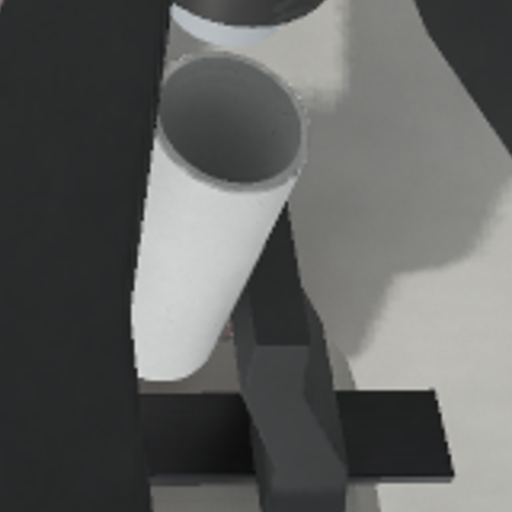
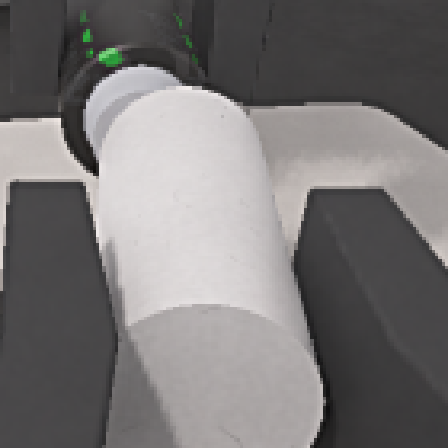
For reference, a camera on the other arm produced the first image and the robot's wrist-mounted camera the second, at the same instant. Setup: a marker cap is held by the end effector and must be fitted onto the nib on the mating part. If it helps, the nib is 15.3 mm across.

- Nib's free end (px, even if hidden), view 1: (218, 24)
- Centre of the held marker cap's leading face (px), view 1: (229, 117)
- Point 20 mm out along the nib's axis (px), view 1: (198, 122)
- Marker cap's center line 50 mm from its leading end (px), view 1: (156, 305)
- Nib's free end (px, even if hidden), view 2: (147, 153)
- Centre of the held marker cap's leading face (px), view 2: (180, 161)
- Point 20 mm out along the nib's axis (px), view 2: (163, 217)
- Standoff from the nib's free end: 12.4 mm
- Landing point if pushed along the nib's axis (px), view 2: (168, 125)
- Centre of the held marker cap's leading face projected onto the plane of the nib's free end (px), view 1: (244, 55)

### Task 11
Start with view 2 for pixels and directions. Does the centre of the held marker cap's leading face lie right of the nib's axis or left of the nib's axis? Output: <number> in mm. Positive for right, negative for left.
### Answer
3.6

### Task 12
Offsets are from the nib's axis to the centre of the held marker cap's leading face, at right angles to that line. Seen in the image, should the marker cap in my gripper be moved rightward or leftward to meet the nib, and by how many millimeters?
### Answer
Leftward, 3.6 mm

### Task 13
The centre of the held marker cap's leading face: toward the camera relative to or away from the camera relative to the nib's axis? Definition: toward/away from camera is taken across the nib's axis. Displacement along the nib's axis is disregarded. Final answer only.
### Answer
Toward

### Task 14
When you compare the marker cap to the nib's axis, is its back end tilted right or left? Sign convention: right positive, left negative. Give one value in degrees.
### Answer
-4

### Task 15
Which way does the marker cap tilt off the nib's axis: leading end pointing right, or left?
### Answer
Right

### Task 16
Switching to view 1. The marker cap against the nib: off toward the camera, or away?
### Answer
toward the camera
